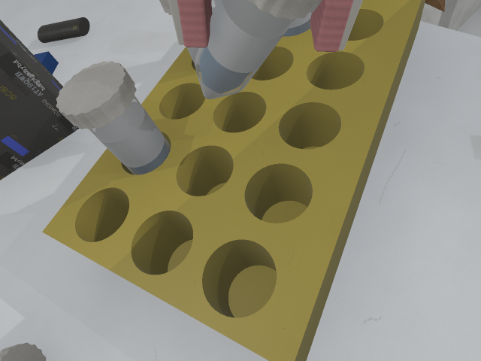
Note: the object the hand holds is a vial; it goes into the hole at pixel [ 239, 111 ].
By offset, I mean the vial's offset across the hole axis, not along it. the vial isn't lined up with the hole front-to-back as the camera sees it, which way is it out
back, away from the camera
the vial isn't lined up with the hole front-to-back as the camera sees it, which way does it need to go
forward, toward the camera
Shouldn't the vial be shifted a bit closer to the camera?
Yes
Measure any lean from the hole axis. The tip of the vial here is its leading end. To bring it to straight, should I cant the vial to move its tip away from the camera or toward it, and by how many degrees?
Tip toward the camera, 29.6°
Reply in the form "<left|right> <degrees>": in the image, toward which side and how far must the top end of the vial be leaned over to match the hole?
left 27.7
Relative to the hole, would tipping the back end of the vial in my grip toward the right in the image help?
No
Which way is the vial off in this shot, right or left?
It's off to the left.
